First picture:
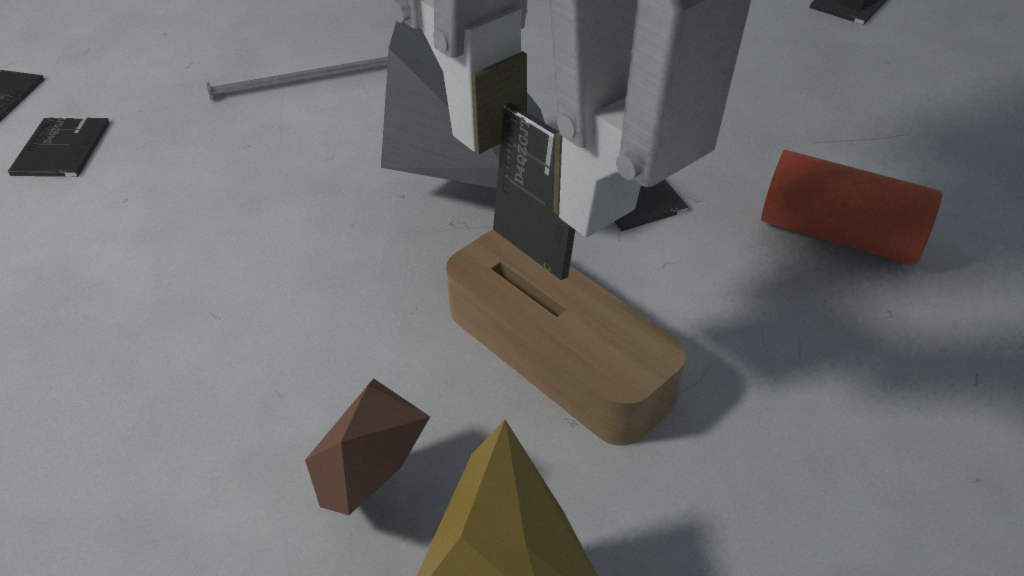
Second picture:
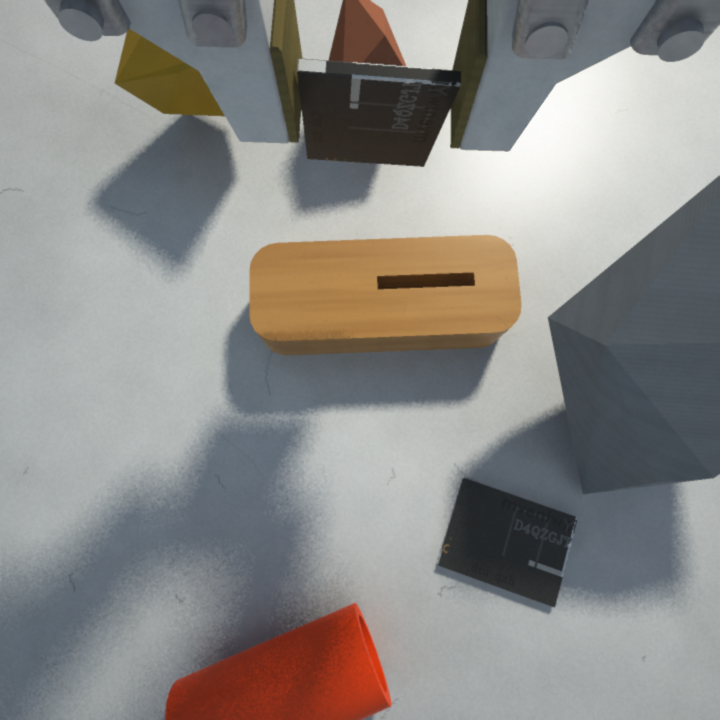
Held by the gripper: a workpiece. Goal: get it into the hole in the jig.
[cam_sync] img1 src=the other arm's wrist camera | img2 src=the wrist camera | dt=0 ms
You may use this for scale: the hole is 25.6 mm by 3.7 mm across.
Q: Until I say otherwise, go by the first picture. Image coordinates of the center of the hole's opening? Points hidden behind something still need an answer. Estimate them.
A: [527, 288]
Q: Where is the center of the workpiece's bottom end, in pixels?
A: [529, 253]
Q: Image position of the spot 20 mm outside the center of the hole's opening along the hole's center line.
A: [527, 234]
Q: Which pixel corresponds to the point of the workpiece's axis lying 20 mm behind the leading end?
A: [538, 176]
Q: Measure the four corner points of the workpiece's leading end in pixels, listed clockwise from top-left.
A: [492, 229], [499, 227], [568, 278], [561, 281]
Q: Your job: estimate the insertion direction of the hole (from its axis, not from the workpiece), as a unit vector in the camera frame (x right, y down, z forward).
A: [0.01, 0.69, 0.72]
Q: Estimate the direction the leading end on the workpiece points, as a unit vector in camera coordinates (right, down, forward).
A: [-0.08, 0.80, 0.60]
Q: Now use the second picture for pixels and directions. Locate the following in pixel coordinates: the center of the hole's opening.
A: [425, 280]
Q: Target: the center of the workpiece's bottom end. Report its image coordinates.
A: [366, 158]
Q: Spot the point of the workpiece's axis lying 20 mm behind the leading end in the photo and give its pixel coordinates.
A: [373, 111]
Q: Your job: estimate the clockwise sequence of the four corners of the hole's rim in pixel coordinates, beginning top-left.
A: [376, 276], [474, 272], [475, 285], [377, 289]
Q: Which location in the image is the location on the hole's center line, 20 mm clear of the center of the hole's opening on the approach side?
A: [436, 250]
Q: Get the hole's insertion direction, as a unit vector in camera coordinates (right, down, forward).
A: [0.00, 0.20, 0.98]
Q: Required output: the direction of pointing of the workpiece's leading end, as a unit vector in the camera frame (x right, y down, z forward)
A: [-0.05, 0.02, 1.00]
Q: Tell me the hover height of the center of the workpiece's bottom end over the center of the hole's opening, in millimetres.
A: 34
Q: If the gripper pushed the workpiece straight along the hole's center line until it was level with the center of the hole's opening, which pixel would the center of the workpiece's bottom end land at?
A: [364, 230]
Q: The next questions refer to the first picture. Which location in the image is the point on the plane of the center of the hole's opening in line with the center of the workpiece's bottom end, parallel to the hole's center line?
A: [528, 349]
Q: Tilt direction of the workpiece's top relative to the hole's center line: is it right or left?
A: Right
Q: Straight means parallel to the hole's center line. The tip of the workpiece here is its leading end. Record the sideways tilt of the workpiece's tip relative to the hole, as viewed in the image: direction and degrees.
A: Left, 6°
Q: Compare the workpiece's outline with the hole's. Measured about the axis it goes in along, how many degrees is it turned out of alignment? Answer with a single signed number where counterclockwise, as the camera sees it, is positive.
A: -5 degrees
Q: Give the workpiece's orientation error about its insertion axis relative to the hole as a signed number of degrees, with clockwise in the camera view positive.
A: 5°
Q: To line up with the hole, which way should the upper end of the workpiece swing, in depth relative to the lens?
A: Toward the lens
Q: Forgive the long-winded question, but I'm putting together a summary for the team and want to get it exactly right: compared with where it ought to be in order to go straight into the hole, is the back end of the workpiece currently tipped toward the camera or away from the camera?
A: Away
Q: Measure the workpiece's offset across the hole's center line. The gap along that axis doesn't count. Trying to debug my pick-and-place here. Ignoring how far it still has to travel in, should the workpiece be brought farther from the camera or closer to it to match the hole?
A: Farther
